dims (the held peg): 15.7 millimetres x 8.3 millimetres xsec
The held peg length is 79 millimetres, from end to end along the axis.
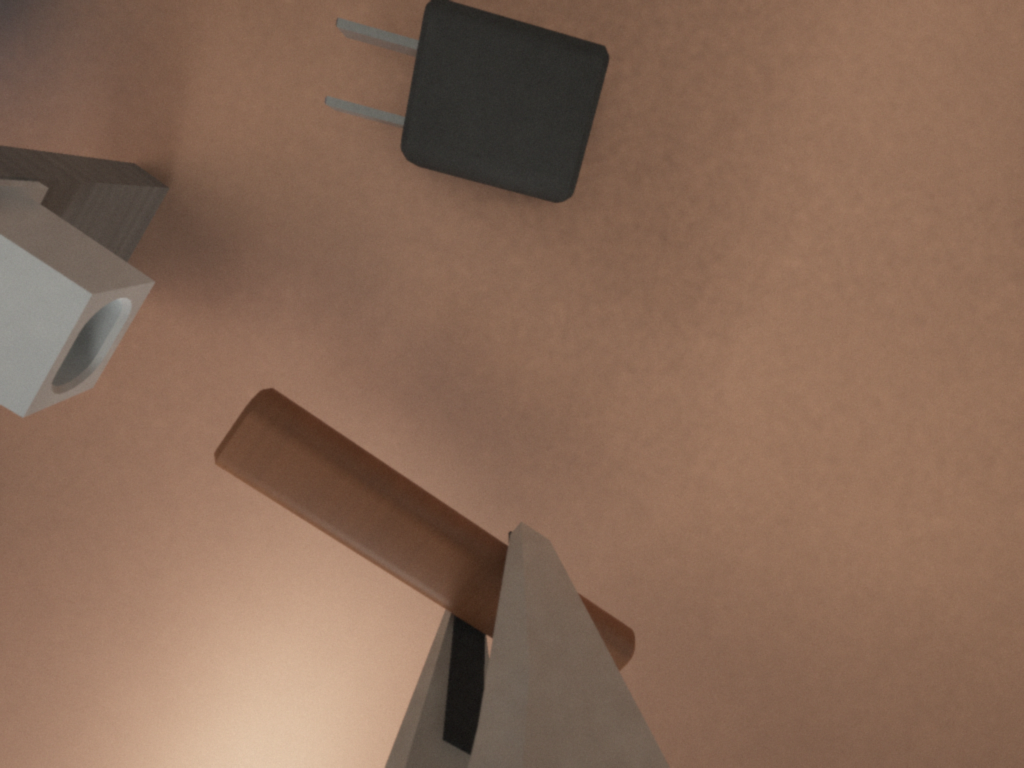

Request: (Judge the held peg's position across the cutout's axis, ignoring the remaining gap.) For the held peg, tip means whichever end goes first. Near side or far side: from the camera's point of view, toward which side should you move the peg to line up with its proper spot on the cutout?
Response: Near side
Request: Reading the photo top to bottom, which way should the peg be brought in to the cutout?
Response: Toward the bottom
